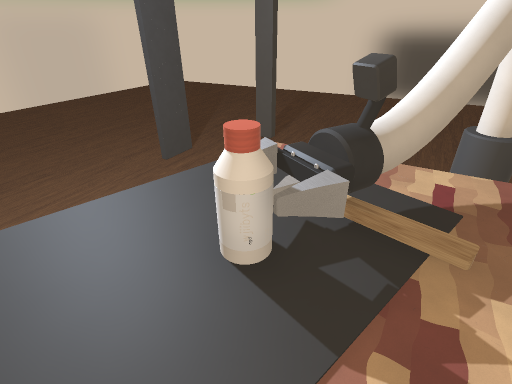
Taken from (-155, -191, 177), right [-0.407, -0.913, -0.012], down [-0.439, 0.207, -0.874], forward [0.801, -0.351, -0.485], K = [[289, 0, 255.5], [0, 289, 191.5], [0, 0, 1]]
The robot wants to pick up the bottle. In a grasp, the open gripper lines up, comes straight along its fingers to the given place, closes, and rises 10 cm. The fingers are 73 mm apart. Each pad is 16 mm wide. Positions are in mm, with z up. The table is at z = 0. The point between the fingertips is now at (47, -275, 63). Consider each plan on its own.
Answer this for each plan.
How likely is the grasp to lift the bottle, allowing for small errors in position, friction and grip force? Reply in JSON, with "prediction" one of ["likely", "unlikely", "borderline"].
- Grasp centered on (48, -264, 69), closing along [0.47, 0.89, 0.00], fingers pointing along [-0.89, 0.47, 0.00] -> {"prediction": "likely"}
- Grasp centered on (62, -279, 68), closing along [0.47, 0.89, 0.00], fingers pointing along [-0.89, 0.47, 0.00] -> {"prediction": "unlikely"}
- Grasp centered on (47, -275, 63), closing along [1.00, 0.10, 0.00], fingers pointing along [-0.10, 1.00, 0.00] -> {"prediction": "likely"}
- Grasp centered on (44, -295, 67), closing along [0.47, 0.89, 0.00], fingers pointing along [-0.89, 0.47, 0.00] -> {"prediction": "unlikely"}
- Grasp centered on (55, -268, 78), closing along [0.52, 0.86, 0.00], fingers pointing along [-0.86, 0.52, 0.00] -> {"prediction": "borderline"}
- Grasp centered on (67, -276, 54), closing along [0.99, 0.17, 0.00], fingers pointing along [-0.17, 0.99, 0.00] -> {"prediction": "unlikely"}
